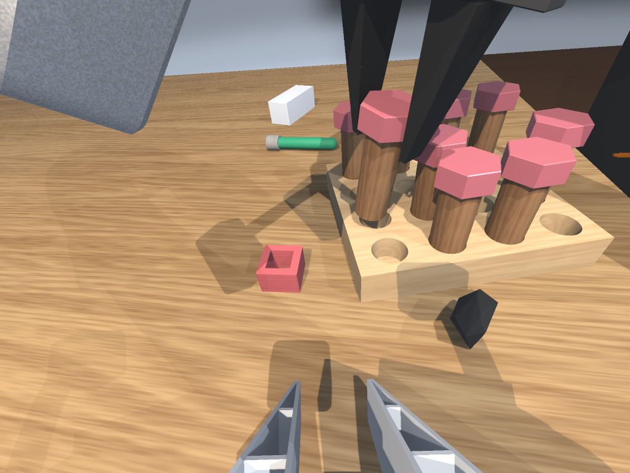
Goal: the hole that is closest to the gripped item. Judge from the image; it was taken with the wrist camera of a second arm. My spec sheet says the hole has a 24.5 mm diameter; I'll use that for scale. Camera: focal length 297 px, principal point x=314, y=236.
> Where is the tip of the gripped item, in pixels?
x=370, y=209
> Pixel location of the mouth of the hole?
x=375, y=218
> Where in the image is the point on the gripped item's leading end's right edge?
x=386, y=211
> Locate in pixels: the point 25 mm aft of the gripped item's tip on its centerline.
x=376, y=182
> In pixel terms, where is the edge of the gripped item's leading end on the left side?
x=354, y=207
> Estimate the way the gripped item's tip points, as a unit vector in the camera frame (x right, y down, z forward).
[-0.01, 0.65, 0.76]
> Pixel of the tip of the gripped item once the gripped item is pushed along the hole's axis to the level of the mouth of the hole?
x=369, y=221
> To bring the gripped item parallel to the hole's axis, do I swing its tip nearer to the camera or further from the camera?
nearer
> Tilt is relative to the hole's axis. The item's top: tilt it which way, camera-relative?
Away from the camera.
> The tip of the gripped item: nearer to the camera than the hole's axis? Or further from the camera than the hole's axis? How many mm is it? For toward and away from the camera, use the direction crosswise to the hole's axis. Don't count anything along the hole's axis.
4.3 mm nearer
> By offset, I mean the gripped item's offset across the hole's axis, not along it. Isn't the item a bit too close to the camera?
Yes
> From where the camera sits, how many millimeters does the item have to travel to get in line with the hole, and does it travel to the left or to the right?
3.9 mm, to the right
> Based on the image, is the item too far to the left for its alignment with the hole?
Yes
